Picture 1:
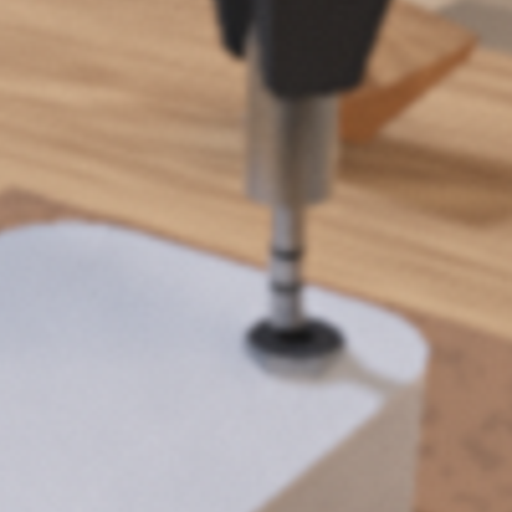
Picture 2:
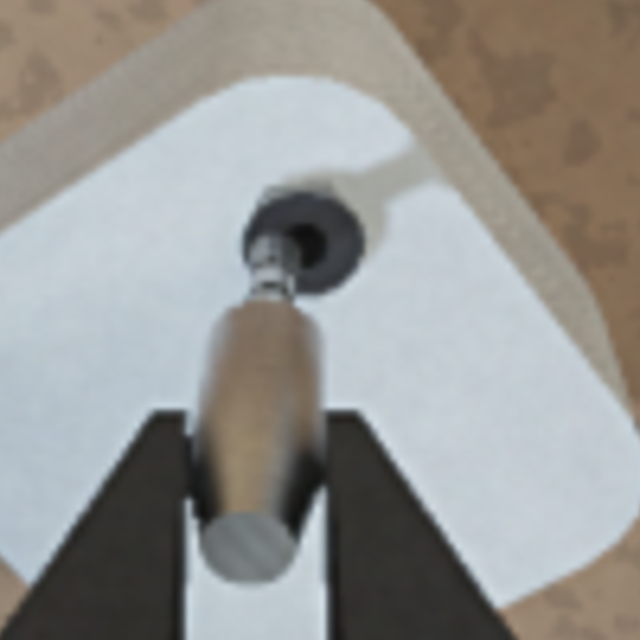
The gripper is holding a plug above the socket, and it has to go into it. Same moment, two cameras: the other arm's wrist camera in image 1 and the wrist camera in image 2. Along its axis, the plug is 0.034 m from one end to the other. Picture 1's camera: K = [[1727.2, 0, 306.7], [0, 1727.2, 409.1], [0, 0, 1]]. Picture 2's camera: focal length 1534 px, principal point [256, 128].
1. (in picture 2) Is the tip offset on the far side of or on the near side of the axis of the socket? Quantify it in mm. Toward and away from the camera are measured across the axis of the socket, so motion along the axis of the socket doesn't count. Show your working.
Picture 2: tip at [275, 248], socket at [303, 246]
Picture 1: tip at [285, 325], socket at [295, 336]
Let g be the gap along the axis, d the offset away from picture 2's camera, and s the offset to the right in picture 2
s ≈ -2.2 mm
In picture 2 it looks 0.2 mm out along the axis: 0.51 g + 0.86 d + 0.01 s = 0.2
In picture 1 it looks 1.1 mm out along the axis: 0.89 g - 0.19 d - 0.42 s = 1.1
Solving: g = 0.2 mm, d = 0.1 mm
Answer: 0.1 mm to the far side
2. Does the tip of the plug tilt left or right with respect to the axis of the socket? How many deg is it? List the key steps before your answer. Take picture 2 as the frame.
Tip at [275, 248]
30 mm back along its center line: [252, 500]
If it were straight, that would be at [272, 500]
The difference has a component of 20.8 px left
At about 16.26 px/mm, that's 20.8 / 16.26 = 1.3 mm
Its tail end leans asin(1.3 / 30) = 2° that way, so its tip points right
Answer: 2° right
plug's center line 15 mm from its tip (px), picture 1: [289, 182]
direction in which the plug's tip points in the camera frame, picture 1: [-0.03, 0.89, 0.46]
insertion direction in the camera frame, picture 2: [0.02, -0.44, 0.90]
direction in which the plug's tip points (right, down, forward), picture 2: [0.06, -0.45, 0.89]
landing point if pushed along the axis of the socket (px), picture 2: [275, 247]
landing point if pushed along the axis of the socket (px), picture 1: [285, 327]
